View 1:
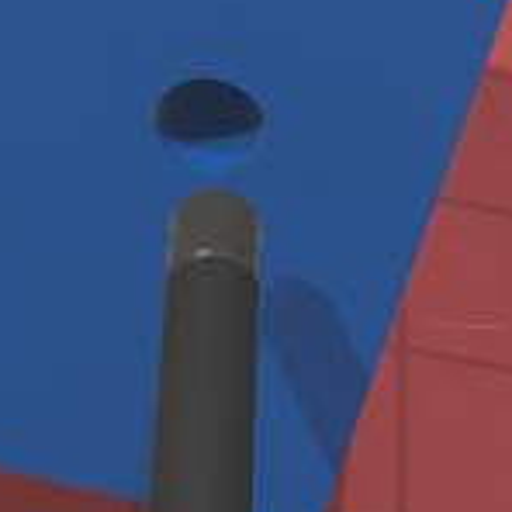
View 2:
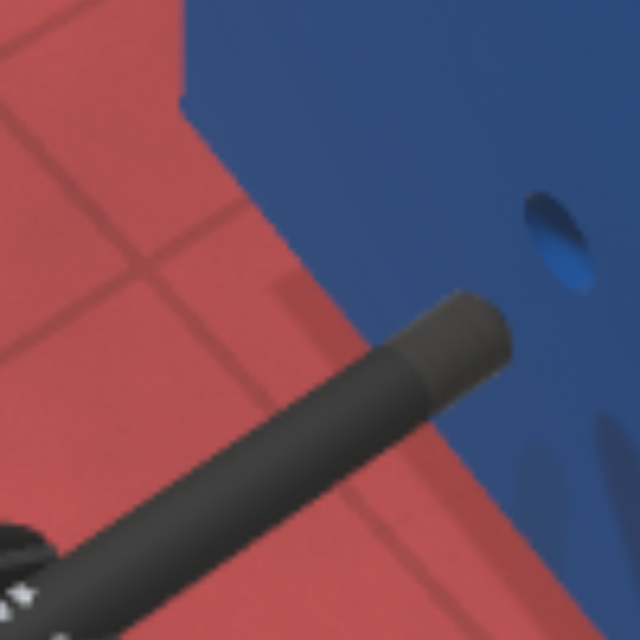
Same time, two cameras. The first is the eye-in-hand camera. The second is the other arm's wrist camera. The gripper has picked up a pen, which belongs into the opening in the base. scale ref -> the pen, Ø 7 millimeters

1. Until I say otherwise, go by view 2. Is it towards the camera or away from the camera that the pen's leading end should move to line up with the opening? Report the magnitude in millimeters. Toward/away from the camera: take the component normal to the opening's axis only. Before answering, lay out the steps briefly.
View 2: leading end at (490, 323), opening at (559, 241)
View 1: leading end at (216, 218), opening at (209, 126)
Let g be the gap along the axis, d the offset away from view 2's camera, and s the offset downward in view 2
s ≈ 2.9 mm
In view 2 it looks 7.9 mm out along the axis: 0.91 g + 0.42 d = 7.9
In view 1 it looks 6.7 mm out along the axis: 0.6 g + 0.72 d + 0.35 s = 6.7
Solving: g = 8.2 mm, d = 1.1 mm
Final answer: 1.1 mm towards

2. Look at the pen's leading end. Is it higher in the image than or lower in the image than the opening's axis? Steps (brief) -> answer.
Leading end at (490, 323), opening at (559, 241)
Gap along the axis ≈ 8.1 mm
Pushed straight in, it lands at (571, 276)
Its miss has a component of 36.5 px down in the image
Scale that way ≈ 12.67 px/mm
Offset = 36.5 / 12.67 = 2.9 mm
Final answer: lower

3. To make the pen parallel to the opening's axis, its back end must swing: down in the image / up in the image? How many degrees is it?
3 degrees up

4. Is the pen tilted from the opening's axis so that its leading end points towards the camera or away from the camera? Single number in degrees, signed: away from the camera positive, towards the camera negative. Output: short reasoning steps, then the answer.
If it were straight, the pen would be seen about 67° from end-on
It's seen about 63° from end-on
Its back end leans 67 - 63 = 4° towards the camera, so its leading end points away from the camera
Final answer: 4
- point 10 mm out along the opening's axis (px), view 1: (192, 204)
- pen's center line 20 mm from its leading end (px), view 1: (206, 389)
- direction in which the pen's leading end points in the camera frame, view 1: [0.04, -0.75, 0.66]
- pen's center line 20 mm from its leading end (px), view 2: (294, 456)
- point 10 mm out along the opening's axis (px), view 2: (457, 299)
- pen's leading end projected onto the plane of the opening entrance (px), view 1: (228, 155)

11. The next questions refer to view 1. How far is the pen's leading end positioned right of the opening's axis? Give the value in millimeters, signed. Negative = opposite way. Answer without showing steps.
2.0
